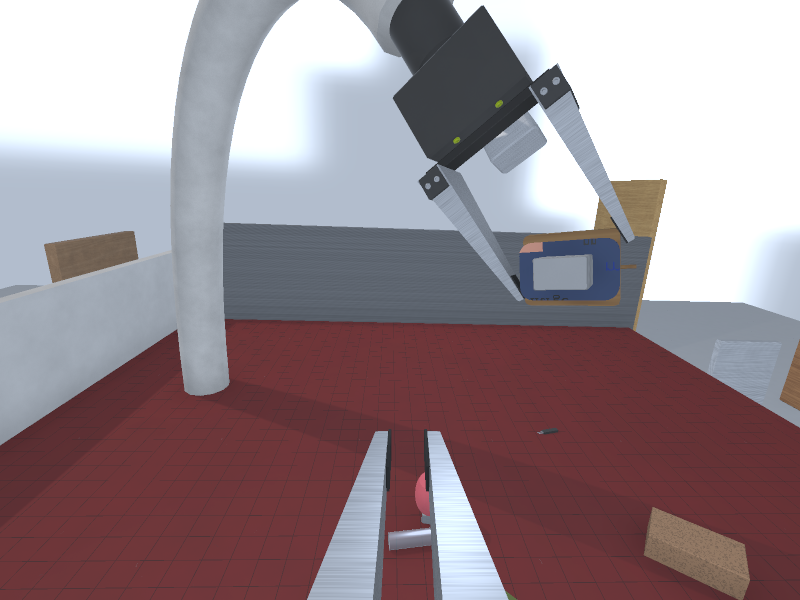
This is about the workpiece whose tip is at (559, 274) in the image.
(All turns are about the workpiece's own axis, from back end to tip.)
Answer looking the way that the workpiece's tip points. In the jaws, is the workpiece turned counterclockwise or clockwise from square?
counterclockwise
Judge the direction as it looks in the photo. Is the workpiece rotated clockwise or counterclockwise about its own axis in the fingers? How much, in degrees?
clockwise, 29°
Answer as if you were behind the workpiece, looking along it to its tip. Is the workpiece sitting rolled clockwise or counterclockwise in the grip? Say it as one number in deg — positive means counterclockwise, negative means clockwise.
29
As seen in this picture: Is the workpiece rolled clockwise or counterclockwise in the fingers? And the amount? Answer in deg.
clockwise, 29°
